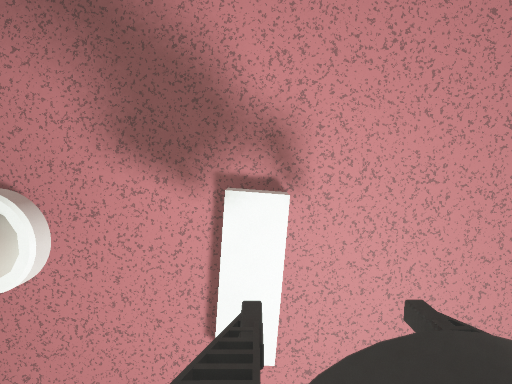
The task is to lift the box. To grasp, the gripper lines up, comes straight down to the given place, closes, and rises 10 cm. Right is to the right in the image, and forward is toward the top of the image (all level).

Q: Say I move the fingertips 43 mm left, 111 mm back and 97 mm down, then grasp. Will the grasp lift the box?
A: No.

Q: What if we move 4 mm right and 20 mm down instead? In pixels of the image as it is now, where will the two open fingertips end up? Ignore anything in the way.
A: [267, 293] and [392, 292]

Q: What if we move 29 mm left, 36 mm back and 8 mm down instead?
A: [210, 364] and [341, 363]
